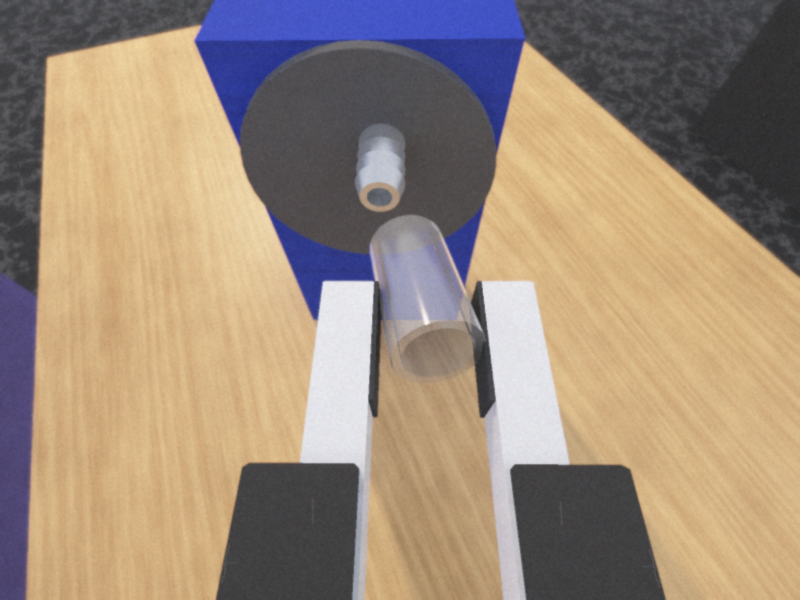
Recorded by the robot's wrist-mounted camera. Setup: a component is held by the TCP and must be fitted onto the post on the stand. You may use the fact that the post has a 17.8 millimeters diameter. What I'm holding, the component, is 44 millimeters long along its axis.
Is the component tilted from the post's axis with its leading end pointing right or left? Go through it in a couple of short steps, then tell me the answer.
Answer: Leading end at (406, 246)
30 mm back along its center line: (426, 313)
If it were straight, that would be at (406, 331)
The difference has a component of 17.9 px right
At about 3.68 px/mm, that's 17.9 / 3.68 = 4.9 mm
Its back end leans asin(4.9 / 30) = 9° that way, so its leading end points left
=> left

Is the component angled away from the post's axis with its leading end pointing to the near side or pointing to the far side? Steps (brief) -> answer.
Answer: If it were straight, the component would be seen about 52° from end-on
It's seen about 37° from end-on
Its back end leans 52 - 37 = 15° to the near side, so its leading end points to the far side
=> far side

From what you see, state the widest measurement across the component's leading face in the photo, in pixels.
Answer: 74

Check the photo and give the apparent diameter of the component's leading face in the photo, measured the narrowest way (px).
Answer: 59

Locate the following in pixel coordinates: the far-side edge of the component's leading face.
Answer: (406, 274)

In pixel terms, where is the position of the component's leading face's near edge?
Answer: (406, 214)

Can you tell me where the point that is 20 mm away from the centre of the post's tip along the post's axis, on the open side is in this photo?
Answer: (377, 242)

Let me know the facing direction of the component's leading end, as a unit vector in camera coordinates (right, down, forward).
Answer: [-0.16, -0.68, 0.71]

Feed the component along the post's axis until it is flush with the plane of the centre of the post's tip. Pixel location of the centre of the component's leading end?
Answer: (406, 197)
